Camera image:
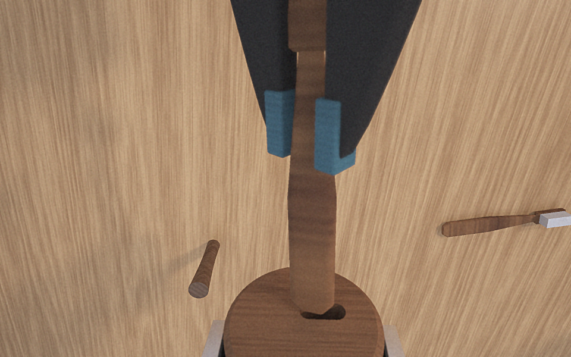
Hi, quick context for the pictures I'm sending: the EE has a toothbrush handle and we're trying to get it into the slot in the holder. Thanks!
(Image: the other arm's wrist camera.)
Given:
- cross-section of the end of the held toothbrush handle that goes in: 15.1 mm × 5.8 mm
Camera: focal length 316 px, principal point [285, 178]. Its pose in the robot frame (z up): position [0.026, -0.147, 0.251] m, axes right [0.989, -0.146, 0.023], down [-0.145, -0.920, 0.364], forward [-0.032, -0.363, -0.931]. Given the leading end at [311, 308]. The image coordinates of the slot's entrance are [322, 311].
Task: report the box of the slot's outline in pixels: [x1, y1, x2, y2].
[299, 302, 345, 319]
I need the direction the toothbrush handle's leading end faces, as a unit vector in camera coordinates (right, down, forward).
[0.03, 0.95, 0.33]
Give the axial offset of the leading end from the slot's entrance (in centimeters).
0.24 cm
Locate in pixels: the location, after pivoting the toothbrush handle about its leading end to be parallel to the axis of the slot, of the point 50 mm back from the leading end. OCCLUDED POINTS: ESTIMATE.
[315, 181]
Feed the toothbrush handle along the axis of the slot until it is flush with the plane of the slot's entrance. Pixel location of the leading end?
[311, 313]
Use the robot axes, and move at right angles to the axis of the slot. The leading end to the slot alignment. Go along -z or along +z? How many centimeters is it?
-z, 0.08 cm
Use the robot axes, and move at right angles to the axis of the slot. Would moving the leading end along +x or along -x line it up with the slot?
+x
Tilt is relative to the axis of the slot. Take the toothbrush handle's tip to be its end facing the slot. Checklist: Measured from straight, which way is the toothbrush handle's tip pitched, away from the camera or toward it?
The tip is pitched 9° toward the camera.
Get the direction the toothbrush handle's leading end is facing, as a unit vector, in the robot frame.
[-0.12, -0.99, 0.04]
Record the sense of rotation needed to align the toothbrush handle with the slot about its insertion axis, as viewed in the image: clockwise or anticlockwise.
anticlockwise
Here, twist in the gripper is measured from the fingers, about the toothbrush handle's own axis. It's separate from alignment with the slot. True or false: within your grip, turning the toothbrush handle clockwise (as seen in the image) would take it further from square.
False
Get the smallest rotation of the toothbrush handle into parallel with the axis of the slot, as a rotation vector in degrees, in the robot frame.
[9, -1, 0]
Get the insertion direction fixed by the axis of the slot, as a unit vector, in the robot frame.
[-0.12, -0.99, -0.12]
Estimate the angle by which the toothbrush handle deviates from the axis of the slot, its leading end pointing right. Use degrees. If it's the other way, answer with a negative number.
1
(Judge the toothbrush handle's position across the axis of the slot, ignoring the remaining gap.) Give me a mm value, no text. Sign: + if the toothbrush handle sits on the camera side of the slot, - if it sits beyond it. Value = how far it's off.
1.4
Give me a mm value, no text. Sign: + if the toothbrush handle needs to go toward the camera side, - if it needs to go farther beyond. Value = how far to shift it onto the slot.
-1.4
